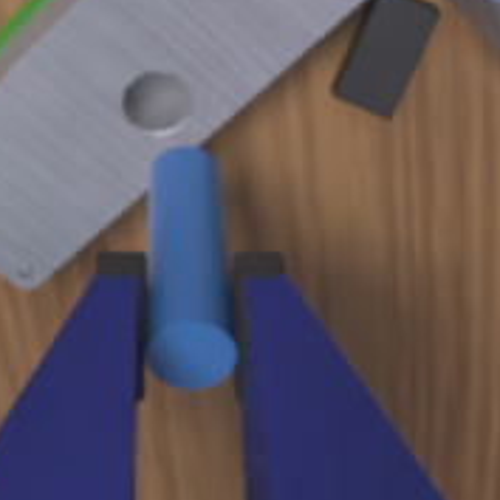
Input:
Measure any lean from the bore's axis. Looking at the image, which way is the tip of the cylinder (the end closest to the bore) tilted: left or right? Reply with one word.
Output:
right

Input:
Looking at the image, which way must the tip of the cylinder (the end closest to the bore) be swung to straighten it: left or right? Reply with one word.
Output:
left

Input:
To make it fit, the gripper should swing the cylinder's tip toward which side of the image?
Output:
Left

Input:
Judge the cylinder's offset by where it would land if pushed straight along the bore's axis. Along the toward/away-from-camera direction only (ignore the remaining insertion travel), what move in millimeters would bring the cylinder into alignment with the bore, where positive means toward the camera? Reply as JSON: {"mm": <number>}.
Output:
{"mm": 5.1}

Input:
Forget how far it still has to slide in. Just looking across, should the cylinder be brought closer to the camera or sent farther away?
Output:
closer

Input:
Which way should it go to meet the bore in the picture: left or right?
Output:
Left

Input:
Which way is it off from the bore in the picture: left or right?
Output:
Right

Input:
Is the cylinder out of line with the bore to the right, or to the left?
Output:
right
